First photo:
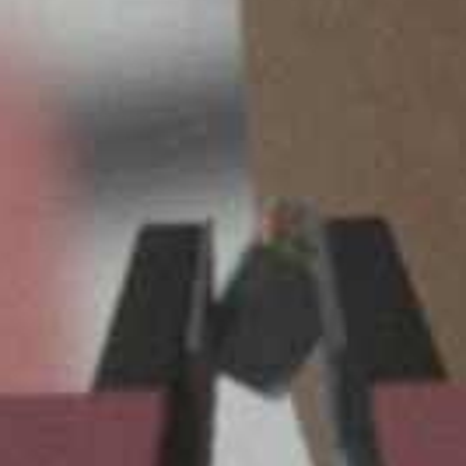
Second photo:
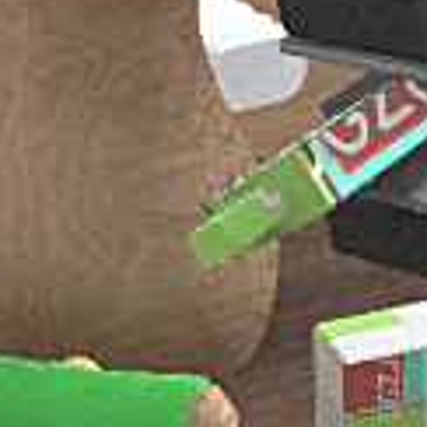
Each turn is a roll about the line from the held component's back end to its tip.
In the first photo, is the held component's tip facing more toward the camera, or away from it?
Away
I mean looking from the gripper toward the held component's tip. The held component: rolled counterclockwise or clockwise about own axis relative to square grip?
Clockwise
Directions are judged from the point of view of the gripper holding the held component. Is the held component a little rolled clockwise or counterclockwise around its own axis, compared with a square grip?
Clockwise
